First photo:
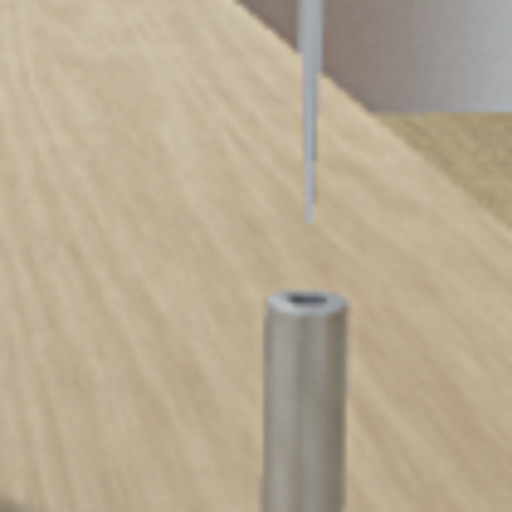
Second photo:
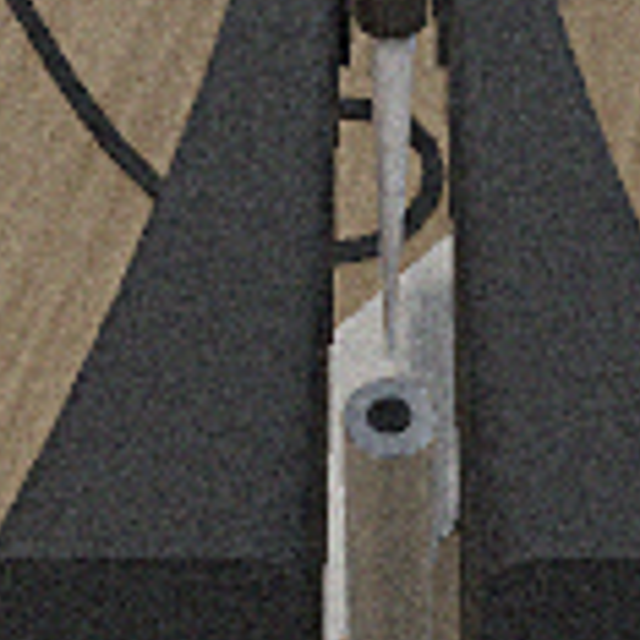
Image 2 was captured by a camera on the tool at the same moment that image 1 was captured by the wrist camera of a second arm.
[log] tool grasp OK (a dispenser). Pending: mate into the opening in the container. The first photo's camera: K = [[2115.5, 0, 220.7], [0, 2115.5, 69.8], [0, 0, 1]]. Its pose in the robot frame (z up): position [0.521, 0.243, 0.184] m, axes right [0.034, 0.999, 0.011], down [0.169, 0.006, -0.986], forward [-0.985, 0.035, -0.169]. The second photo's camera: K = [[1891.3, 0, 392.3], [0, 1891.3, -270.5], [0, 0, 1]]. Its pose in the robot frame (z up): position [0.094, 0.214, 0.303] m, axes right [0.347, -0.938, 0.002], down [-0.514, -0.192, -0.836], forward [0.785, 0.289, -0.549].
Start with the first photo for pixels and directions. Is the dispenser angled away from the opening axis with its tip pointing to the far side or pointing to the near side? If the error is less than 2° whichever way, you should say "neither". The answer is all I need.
neither
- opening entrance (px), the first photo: (307, 299)
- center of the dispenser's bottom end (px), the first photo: (308, 222)
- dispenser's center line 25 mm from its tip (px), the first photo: (311, 44)
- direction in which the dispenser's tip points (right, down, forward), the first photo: [-0.01, 0.99, 0.17]
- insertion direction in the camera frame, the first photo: [-0.01, 0.99, 0.17]
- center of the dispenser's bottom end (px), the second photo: (389, 356)
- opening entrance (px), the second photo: (389, 415)
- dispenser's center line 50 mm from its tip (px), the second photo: (391, 50)
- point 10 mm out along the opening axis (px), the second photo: (389, 363)
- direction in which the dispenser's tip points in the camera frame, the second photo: [0.00, 0.84, 0.55]
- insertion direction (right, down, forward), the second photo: [0.00, 0.84, 0.55]
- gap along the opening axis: 11.2 mm
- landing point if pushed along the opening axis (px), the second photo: (389, 415)
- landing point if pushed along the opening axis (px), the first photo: (307, 300)
